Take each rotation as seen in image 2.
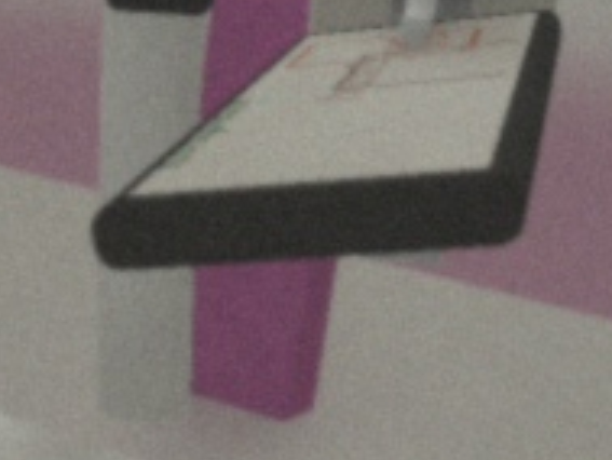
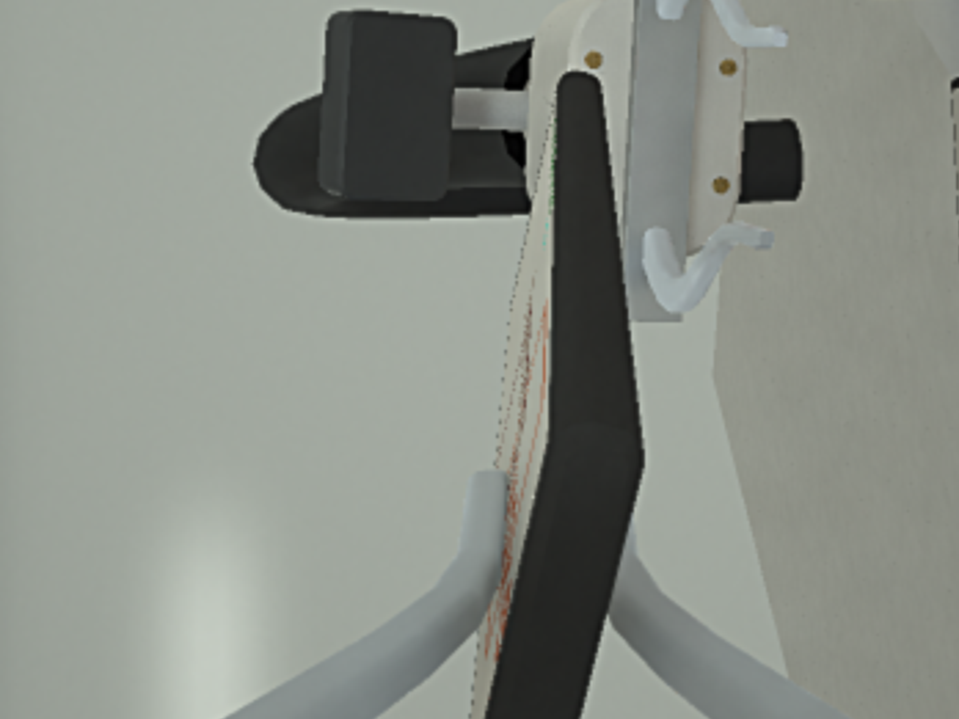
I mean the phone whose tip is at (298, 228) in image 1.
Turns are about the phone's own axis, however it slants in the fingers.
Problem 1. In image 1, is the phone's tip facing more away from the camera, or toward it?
Toward
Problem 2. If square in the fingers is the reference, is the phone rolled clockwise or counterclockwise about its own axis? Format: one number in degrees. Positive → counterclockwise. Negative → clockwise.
-11
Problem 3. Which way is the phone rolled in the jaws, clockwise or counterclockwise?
Clockwise
